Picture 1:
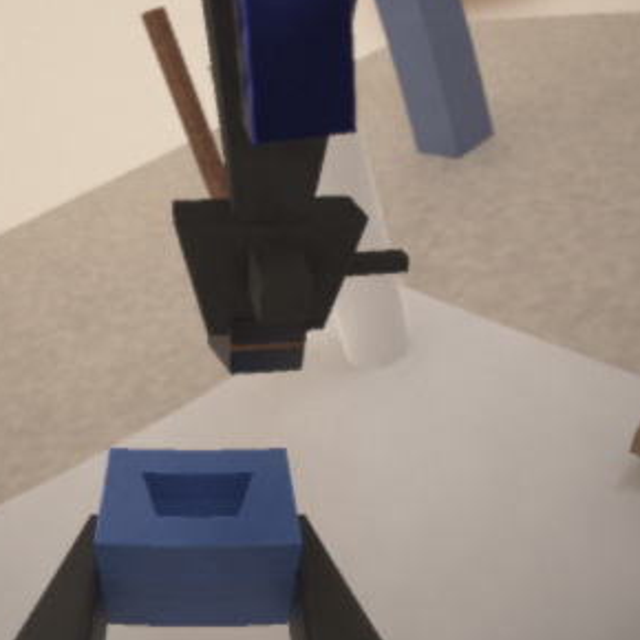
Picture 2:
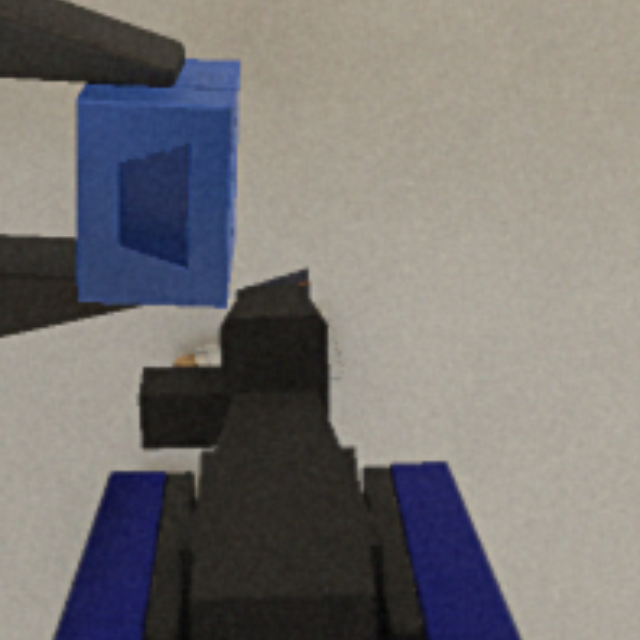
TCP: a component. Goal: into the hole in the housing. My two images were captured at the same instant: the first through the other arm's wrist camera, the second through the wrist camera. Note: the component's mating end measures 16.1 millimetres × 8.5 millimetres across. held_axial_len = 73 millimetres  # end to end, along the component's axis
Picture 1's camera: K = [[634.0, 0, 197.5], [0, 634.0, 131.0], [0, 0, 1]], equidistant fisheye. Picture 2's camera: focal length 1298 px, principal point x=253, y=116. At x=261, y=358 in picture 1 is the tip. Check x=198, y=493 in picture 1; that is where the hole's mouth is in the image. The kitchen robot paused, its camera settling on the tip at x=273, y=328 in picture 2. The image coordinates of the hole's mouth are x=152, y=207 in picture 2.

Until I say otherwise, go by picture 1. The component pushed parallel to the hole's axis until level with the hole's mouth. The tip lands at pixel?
x=257, y=421

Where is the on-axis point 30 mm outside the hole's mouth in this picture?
x=198, y=323

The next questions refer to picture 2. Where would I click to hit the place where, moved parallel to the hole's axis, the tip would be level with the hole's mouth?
x=275, y=283

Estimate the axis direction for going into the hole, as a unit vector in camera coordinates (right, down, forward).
[0.03, -0.29, 0.96]

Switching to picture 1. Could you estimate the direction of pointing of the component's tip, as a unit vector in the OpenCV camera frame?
[0.00, 0.97, 0.23]

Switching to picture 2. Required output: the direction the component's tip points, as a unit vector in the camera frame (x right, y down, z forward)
[0.00, -0.29, 0.96]

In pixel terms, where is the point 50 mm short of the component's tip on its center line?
x=282, y=597

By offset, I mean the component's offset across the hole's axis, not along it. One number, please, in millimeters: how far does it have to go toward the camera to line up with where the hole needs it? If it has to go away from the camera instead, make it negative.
+7.7 mm

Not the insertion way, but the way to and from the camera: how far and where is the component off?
7.7 mm too far from the camera

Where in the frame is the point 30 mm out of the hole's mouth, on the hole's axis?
x=122, y=308

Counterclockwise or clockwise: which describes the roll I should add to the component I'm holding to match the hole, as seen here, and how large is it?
Clockwise, 4°.

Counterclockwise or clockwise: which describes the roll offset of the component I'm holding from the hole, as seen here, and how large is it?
Counterclockwise, 4°.

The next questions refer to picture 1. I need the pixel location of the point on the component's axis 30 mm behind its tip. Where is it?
x=269, y=172

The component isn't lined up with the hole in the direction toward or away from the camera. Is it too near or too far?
Too far
